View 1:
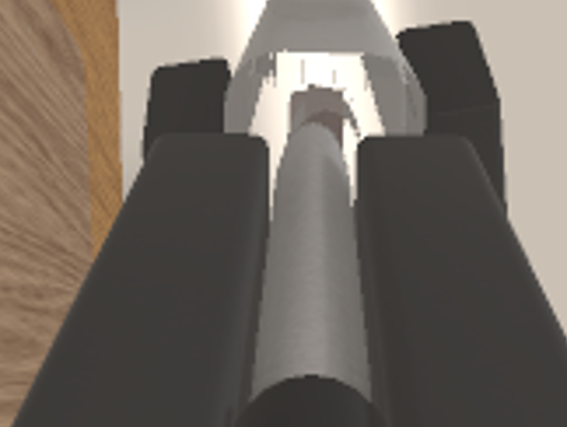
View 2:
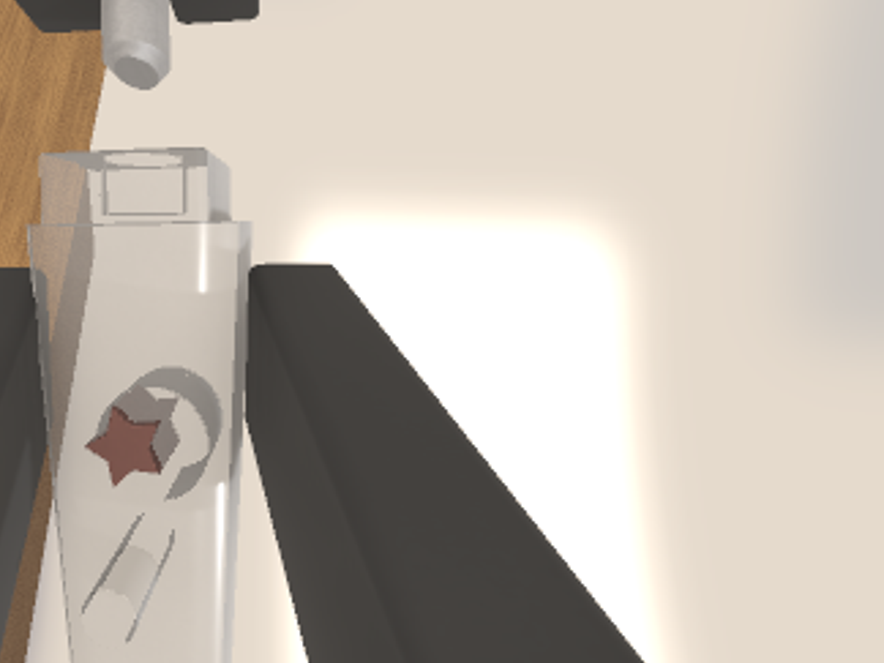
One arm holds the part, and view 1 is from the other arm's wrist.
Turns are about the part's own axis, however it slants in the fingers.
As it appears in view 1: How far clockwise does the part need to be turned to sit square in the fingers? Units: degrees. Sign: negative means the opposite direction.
-11
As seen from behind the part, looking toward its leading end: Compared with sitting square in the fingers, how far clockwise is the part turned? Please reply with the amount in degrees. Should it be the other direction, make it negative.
-11
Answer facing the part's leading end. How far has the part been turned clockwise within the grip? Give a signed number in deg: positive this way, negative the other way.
11
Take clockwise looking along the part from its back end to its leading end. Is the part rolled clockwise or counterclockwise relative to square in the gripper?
Counterclockwise
